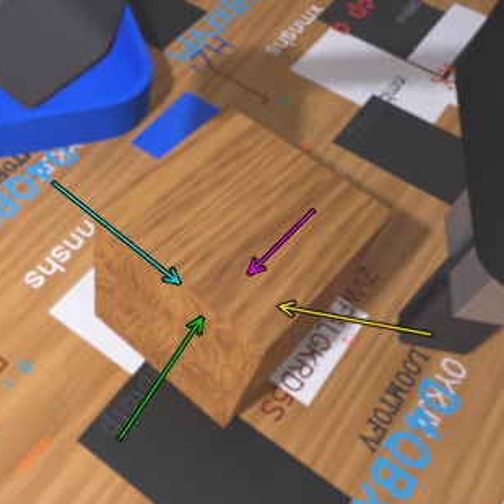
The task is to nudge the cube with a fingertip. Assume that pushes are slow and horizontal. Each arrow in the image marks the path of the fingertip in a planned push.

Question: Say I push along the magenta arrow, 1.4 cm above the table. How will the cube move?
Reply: It slides along with almost no turn.
